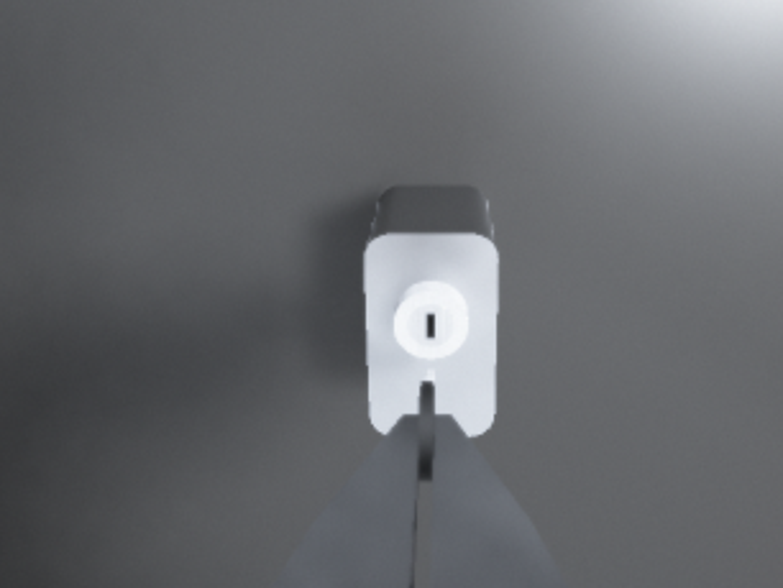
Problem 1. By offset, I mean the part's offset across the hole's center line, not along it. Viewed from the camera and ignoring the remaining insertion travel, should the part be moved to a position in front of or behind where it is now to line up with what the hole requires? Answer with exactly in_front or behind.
in_front
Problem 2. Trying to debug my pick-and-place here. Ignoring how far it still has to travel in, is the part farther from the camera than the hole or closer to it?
Farther
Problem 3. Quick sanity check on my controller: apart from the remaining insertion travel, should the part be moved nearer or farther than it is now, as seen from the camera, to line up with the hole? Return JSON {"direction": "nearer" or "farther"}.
{"direction": "nearer"}
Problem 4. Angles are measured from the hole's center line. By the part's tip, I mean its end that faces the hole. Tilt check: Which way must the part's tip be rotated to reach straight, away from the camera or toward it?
The tip must be rotated 14° toward the camera.
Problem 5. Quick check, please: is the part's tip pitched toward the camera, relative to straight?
No
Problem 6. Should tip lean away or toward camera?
toward
